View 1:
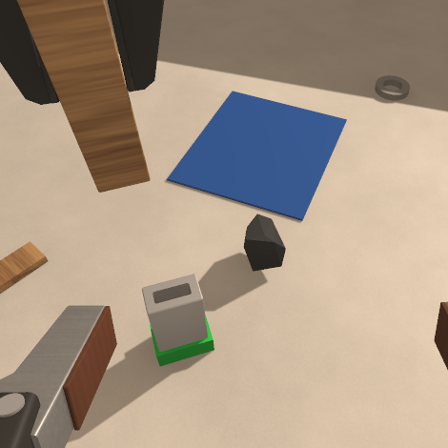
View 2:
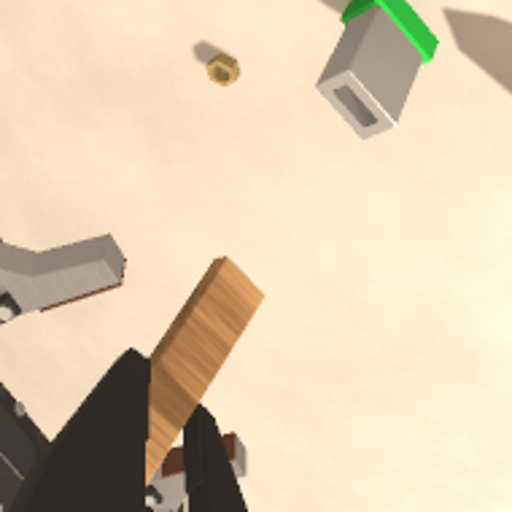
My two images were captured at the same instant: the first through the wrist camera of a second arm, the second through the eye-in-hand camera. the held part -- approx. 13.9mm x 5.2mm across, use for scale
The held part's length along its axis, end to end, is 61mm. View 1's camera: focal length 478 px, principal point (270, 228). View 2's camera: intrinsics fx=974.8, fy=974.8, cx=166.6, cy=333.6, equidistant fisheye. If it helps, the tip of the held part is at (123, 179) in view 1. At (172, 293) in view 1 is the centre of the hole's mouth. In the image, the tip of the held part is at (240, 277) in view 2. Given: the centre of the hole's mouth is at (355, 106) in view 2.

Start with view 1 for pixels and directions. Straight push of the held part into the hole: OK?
No. Swing the held part's rear end 9° away from the viewer, pivoting on its leading end. Move the held part 5.9 mm to the right and 4.4 mm away from the viewer. Then slide it straight in.
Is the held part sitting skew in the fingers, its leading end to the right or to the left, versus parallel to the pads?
right
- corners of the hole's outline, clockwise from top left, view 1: (152, 292), (188, 282), (191, 293), (154, 304)
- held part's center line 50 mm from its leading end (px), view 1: (66, 11)
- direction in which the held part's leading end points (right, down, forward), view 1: [-0.06, 0.52, 0.85]
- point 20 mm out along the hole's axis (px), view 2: (333, 154)
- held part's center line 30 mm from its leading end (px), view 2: (173, 381)
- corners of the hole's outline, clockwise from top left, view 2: (331, 91), (346, 83), (379, 121), (364, 128)
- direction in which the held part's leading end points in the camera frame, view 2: [0.51, -0.77, 0.39]
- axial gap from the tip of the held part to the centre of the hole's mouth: 66.6 mm
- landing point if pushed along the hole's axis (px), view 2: (329, 96)
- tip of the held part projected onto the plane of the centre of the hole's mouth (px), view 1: (159, 306)
